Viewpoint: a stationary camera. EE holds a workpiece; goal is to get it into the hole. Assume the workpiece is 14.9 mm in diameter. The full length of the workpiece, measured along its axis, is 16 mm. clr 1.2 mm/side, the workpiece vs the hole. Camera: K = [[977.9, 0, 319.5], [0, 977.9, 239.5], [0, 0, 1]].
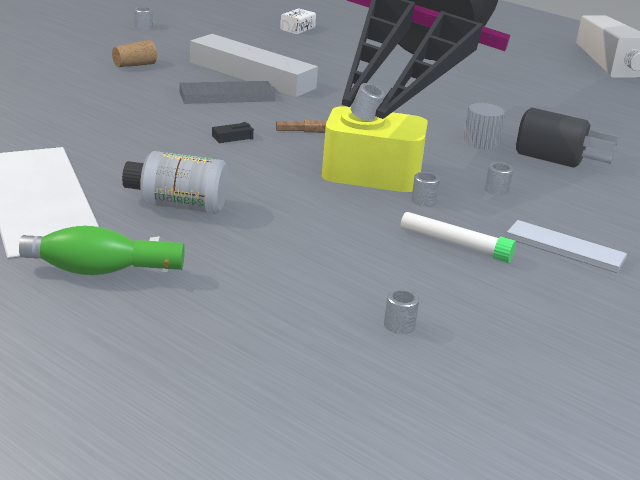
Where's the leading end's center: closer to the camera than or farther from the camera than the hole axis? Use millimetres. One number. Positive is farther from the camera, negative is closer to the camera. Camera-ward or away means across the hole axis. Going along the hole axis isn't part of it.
-27
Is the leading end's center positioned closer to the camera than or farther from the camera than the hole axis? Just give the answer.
closer
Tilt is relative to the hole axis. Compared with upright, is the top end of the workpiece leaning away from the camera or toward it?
toward
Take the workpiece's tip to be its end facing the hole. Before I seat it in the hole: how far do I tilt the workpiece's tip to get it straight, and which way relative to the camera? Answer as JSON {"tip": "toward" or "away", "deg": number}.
{"tip": "toward", "deg": 7}
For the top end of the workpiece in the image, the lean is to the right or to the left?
right
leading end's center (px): (362, 112)
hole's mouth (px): (363, 116)
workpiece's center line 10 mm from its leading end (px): (369, 98)
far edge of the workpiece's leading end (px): (363, 106)
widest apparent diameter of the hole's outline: 29 px
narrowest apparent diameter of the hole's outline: 11 px
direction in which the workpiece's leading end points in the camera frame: [-0.34, 0.74, 0.58]
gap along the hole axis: 13 mm
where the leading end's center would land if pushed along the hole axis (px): (360, 133)
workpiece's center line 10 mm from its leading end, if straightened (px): (364, 96)
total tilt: 18 degrees
